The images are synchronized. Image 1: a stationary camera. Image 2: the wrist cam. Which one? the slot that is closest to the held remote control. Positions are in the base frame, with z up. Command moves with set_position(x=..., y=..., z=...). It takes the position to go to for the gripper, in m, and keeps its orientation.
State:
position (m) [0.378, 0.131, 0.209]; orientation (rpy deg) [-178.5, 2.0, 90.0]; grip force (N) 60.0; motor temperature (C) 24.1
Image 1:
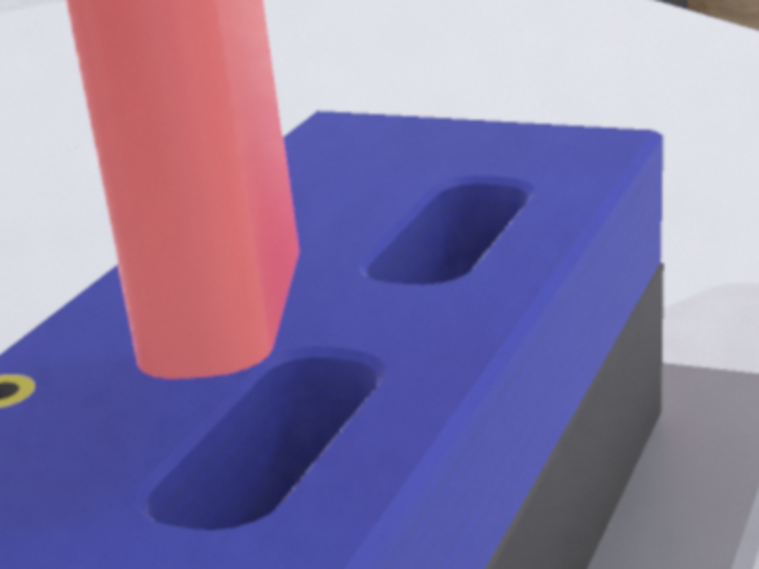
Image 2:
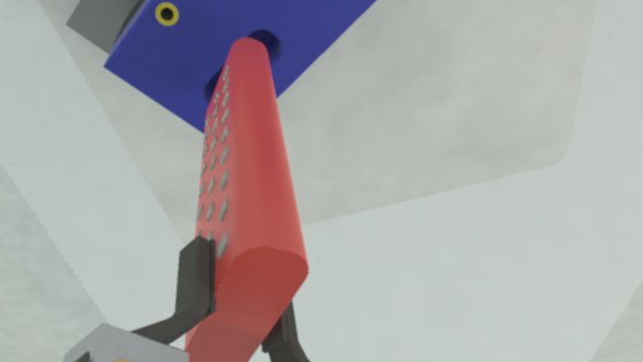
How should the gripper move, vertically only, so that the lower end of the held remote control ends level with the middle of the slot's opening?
set_position(x=0.378, y=0.131, z=0.190)

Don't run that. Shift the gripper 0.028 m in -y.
set_position(x=0.378, y=0.103, z=0.209)
